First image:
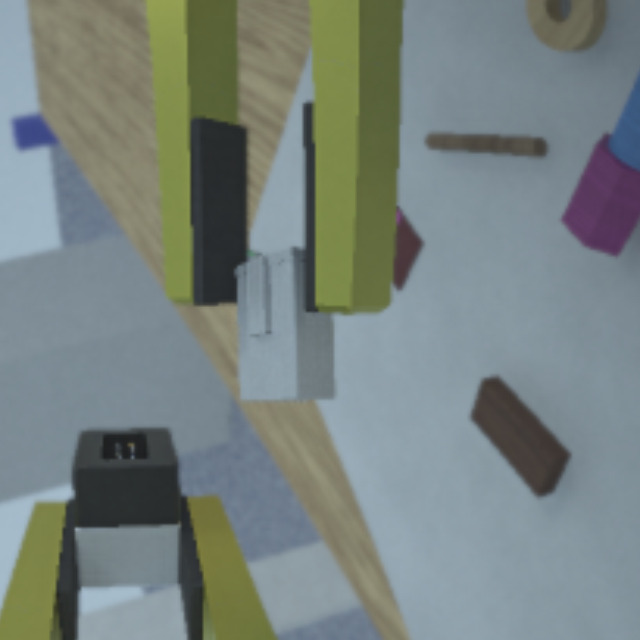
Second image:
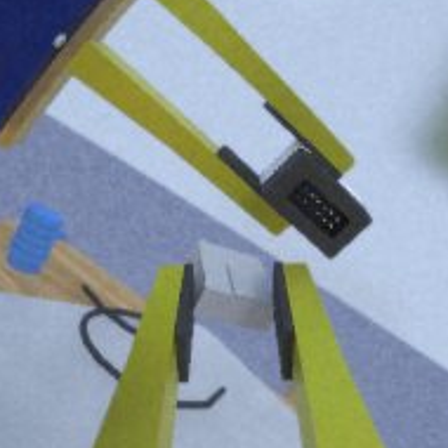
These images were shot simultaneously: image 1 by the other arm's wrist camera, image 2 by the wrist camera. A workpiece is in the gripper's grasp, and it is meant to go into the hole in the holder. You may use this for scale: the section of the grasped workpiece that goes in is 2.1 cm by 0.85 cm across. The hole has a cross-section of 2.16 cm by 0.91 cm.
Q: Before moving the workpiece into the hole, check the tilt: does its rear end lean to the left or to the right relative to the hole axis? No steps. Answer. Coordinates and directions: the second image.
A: right

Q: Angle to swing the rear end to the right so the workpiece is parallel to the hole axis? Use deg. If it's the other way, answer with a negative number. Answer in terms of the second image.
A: -6

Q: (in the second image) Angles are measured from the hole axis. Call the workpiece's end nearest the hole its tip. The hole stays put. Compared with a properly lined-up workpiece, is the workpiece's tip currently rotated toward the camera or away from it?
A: The tip is rotated 9° toward the camera.

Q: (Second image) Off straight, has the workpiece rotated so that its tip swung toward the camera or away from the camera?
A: Toward the camera

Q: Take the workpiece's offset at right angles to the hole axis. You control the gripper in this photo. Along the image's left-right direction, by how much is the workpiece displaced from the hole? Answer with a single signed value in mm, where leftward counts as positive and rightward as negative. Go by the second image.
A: +32 mm

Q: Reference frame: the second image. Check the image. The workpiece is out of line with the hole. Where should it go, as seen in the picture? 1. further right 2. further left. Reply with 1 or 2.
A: 1

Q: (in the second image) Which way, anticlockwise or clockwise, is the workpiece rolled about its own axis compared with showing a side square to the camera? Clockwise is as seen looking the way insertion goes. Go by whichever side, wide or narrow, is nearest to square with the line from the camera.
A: clockwise

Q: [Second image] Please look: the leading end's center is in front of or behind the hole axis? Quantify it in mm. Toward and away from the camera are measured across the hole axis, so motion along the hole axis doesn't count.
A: behind, 6 mm

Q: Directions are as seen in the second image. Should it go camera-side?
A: Yes.

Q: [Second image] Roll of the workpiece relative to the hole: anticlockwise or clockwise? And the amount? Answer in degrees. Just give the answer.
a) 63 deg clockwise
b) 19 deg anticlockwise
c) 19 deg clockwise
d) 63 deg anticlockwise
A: b

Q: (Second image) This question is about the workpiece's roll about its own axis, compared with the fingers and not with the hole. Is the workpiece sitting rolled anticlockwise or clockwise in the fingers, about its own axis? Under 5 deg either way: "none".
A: clockwise
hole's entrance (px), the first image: [124, 445]
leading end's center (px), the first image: [285, 400]
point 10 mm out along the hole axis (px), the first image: [123, 396]
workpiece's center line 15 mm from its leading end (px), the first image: [283, 319]
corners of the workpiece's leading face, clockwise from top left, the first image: [238, 401], [296, 400], [337, 400], [276, 400]
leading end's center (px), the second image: [224, 259]
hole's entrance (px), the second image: [319, 209]
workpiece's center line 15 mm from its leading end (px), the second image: [231, 287]
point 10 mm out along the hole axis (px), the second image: [323, 220]
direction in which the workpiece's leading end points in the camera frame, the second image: [-0.19, -0.58, 0.79]
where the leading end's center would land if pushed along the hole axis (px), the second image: [224, 245]
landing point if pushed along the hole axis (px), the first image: [284, 458]

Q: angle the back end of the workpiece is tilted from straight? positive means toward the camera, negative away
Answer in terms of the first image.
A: -11°

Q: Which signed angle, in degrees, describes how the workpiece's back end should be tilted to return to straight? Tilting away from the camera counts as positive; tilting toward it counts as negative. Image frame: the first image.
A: -11°
